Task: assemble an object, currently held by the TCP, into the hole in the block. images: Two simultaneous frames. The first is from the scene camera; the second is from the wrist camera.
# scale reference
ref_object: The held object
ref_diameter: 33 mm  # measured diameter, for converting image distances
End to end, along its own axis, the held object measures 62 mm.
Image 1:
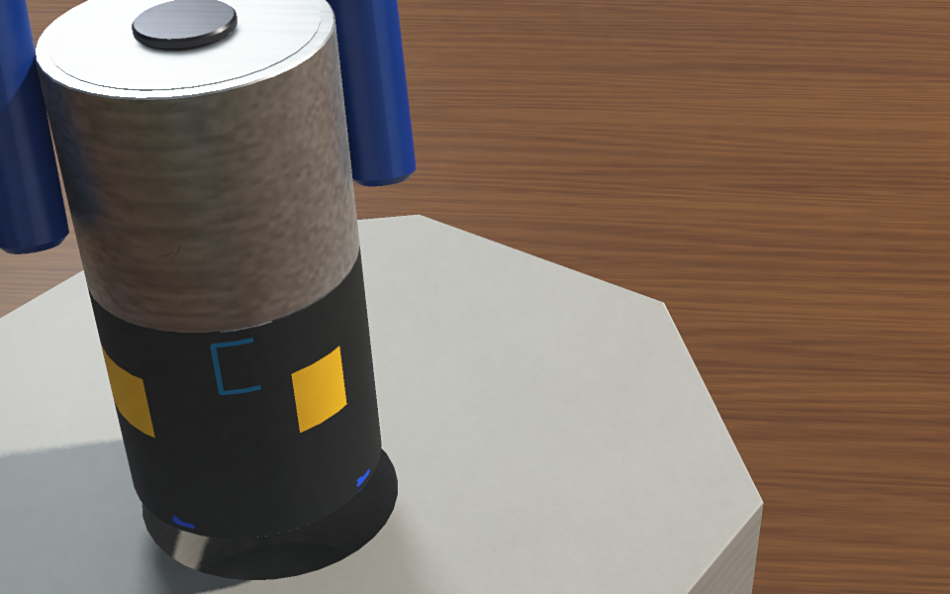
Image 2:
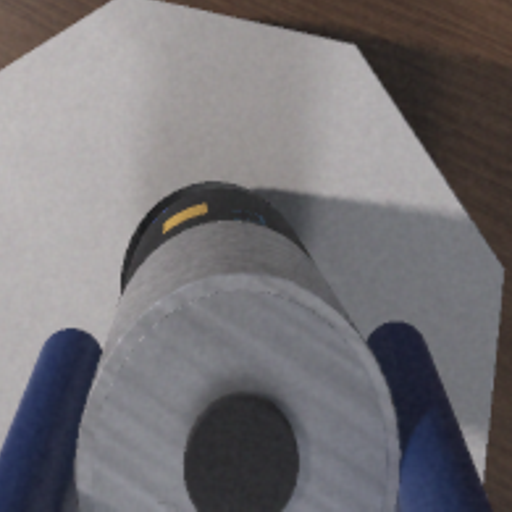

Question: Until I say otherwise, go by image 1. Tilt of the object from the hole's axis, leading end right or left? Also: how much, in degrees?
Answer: 3 degrees right

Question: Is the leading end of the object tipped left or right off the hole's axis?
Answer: Right

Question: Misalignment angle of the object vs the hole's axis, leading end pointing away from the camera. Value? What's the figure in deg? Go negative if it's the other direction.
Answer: 0

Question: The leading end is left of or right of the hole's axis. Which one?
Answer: Left

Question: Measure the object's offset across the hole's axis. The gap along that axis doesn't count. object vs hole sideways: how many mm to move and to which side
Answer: 1 mm, right

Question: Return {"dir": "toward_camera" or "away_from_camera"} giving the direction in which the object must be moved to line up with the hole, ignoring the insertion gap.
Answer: {"dir": "away_from_camera"}

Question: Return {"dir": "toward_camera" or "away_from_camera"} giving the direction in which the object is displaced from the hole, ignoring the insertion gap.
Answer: {"dir": "toward_camera"}
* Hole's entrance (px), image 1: (270, 491)
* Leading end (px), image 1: (257, 455)
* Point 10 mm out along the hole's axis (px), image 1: (265, 433)
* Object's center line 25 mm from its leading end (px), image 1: (231, 299)
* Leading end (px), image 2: (219, 287)
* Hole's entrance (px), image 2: (212, 280)
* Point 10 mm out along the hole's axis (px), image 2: (211, 296)
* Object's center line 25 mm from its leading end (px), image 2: (225, 335)
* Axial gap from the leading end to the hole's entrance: 7 mm
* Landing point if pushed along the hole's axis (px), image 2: (219, 277)
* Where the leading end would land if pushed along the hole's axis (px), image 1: (262, 496)
